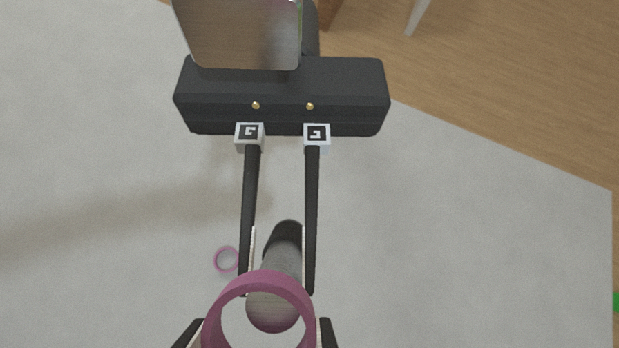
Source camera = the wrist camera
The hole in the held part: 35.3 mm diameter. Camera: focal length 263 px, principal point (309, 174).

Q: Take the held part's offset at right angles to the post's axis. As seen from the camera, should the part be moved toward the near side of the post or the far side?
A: near

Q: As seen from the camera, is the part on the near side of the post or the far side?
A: far

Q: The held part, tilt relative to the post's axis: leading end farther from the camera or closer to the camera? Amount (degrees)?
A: 0°

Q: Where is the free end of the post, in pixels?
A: (273, 306)

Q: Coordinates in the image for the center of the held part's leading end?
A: (264, 319)

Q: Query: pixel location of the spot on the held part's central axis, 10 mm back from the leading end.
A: (260, 334)

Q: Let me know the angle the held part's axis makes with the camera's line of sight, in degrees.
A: 31

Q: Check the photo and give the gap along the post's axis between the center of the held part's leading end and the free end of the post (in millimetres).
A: 10.1

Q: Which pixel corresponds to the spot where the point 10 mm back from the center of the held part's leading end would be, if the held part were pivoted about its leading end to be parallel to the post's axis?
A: (260, 334)

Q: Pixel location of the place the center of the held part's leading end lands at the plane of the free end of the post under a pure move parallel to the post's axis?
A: (267, 306)
